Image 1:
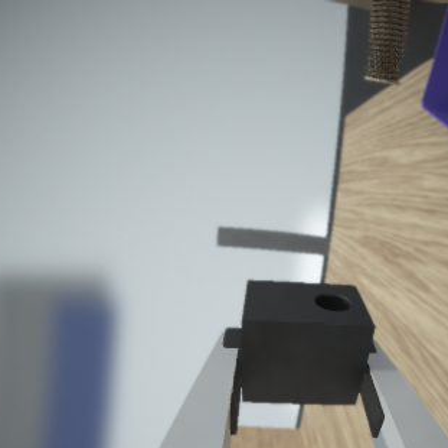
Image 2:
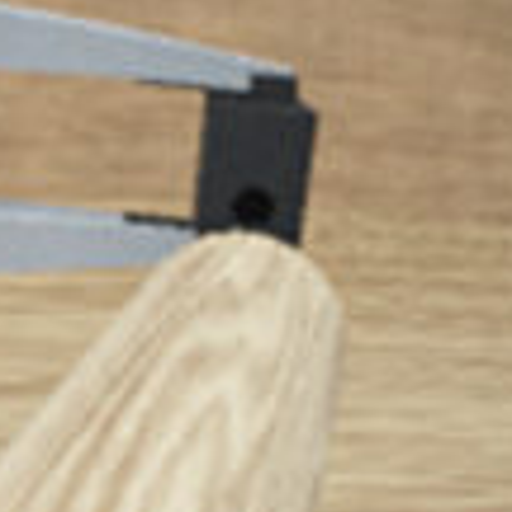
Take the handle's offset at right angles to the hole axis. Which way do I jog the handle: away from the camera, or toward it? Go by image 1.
away

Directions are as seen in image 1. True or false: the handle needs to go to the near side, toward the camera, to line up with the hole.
False

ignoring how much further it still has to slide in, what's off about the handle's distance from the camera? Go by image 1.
it's too close

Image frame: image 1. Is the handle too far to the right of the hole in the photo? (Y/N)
Y

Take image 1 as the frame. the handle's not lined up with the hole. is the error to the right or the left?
to the right

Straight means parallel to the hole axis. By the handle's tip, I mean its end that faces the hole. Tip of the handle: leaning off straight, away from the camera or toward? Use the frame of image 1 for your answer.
Away

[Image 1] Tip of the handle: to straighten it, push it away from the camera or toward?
Toward

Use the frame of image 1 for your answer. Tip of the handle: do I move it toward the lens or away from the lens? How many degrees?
Toward the lens, 12°

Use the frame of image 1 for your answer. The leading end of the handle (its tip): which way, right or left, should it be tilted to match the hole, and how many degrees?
Right, 3°

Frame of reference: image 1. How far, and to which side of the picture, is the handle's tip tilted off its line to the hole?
3° to the left
